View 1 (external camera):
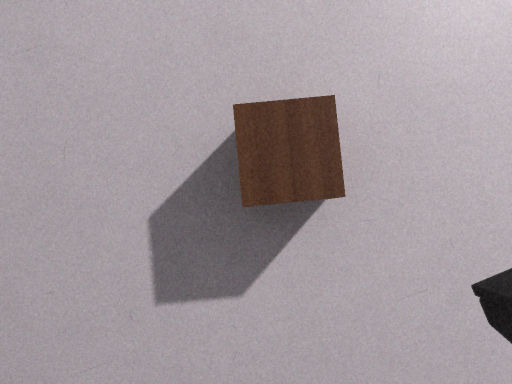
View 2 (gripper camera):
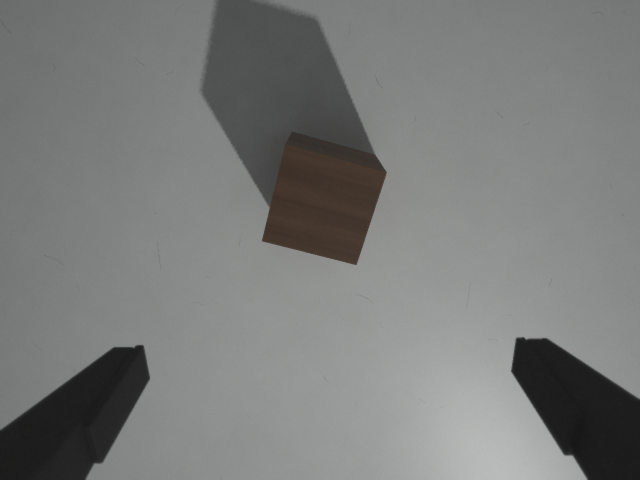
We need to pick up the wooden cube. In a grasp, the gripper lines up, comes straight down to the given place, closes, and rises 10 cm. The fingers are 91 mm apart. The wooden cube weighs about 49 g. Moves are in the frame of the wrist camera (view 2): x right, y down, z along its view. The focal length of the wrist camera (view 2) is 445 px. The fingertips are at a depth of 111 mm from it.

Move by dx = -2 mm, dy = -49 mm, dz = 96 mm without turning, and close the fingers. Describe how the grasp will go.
It's held firmly, and lifts cleanly.

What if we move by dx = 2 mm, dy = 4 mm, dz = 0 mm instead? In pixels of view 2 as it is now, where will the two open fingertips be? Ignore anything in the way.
(153, 376) and (518, 368)

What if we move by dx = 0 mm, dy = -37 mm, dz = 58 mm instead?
(206, 223) and (446, 217)

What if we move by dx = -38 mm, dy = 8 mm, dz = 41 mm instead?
(82, 351) and (347, 346)

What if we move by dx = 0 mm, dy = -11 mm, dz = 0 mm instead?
(147, 315) and (512, 307)
